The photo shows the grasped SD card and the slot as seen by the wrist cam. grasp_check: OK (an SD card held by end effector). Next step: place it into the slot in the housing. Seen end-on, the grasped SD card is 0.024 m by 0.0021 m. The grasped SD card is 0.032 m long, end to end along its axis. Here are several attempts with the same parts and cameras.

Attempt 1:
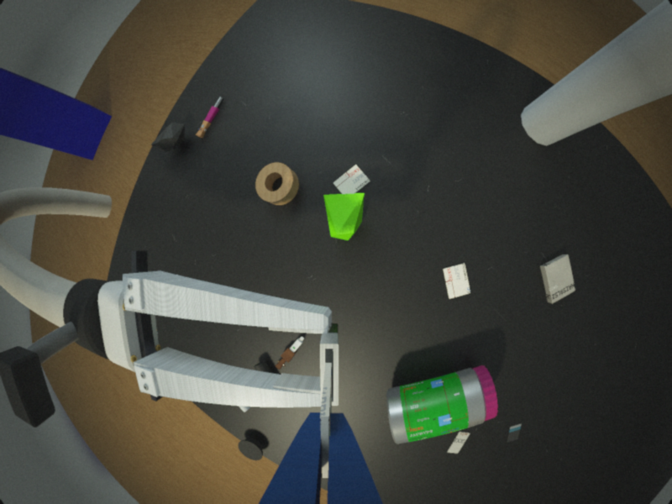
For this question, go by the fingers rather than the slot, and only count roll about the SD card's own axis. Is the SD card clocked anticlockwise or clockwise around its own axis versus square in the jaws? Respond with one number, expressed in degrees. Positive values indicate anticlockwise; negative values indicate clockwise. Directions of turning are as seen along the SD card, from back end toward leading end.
0
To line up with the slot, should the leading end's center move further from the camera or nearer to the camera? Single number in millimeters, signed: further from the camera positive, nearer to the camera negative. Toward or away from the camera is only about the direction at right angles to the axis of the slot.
0

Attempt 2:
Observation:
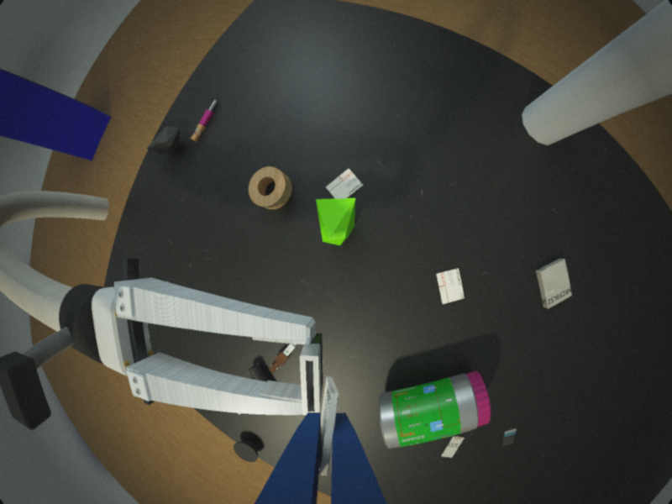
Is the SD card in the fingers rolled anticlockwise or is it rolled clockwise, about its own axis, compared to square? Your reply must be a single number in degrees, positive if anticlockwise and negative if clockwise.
-7
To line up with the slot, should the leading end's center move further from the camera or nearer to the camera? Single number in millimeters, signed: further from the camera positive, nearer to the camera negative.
-1

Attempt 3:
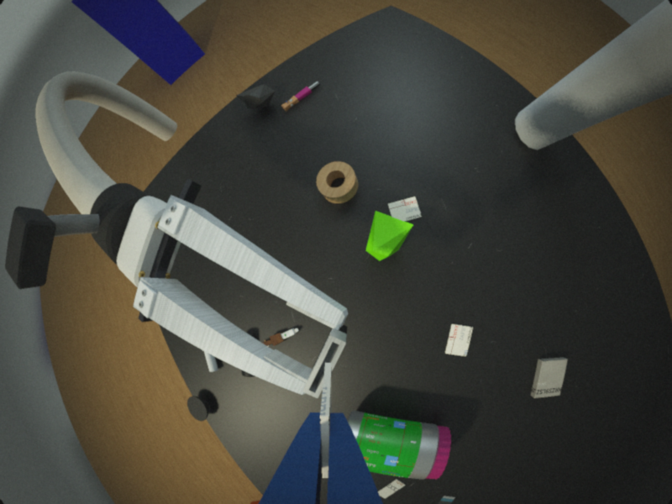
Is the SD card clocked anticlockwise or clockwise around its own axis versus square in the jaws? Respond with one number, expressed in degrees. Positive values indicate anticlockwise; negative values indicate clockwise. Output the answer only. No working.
0
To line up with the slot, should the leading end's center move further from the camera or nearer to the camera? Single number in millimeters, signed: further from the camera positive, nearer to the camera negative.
-2

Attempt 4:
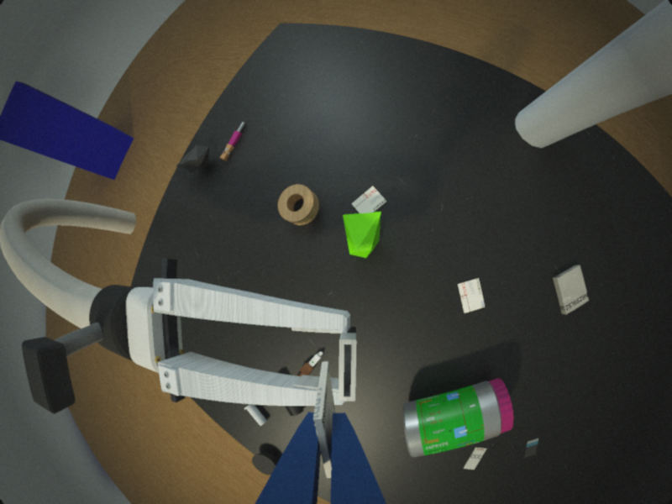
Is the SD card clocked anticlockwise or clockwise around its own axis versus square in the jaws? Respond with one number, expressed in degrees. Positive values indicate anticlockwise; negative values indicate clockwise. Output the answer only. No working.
7

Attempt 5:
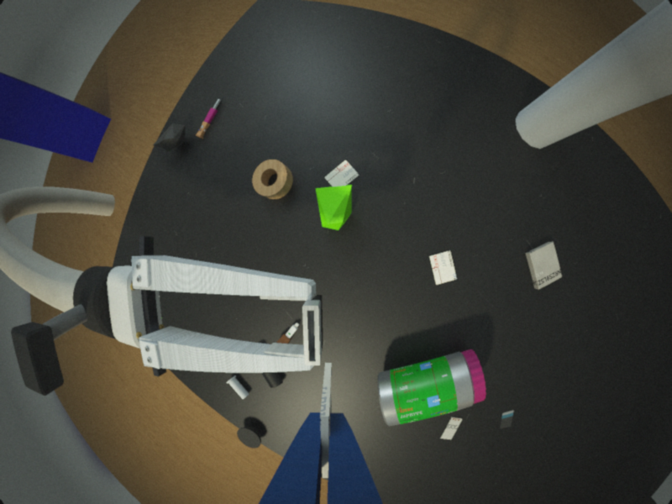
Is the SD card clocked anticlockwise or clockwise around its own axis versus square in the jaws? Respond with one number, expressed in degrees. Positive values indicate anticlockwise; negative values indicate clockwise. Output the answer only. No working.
0
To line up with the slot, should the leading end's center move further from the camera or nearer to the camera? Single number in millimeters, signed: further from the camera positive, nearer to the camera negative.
-10

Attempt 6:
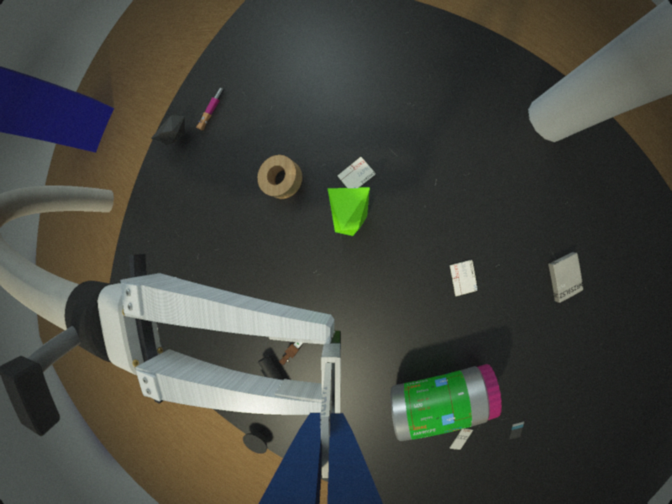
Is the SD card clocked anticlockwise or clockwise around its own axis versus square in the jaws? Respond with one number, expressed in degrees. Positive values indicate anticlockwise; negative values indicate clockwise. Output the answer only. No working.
0
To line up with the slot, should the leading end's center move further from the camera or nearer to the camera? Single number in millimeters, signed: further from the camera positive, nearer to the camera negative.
4

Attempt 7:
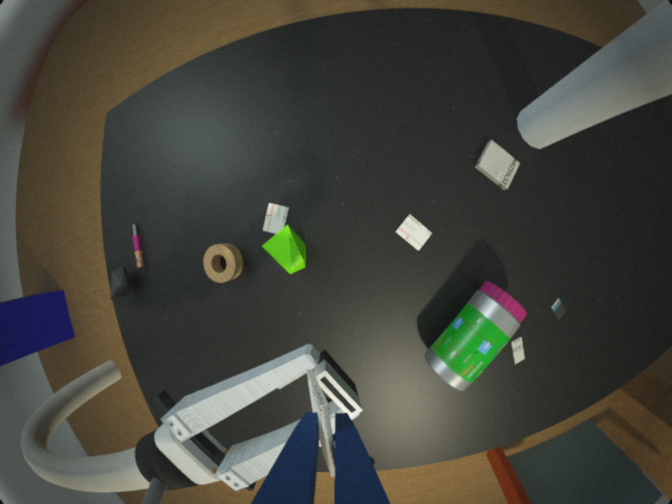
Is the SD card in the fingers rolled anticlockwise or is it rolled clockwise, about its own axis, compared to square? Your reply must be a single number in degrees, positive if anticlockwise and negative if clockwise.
7
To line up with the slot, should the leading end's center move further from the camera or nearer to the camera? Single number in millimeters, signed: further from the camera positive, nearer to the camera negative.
13

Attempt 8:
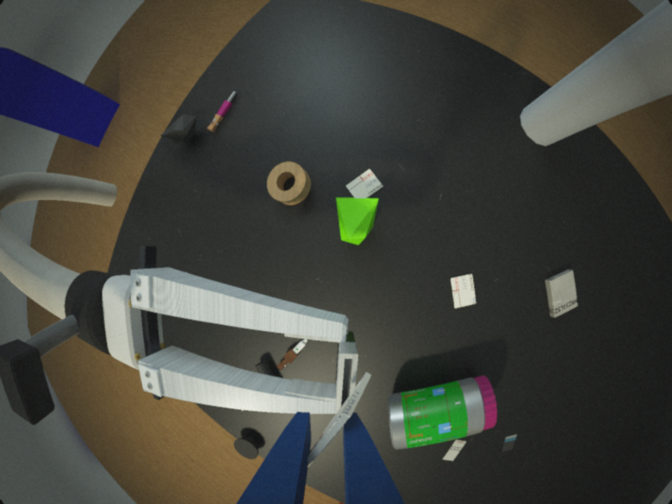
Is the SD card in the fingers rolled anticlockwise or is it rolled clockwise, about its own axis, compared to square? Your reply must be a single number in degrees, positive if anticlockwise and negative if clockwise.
-31
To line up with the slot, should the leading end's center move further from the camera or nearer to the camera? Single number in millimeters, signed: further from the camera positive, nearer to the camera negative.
1
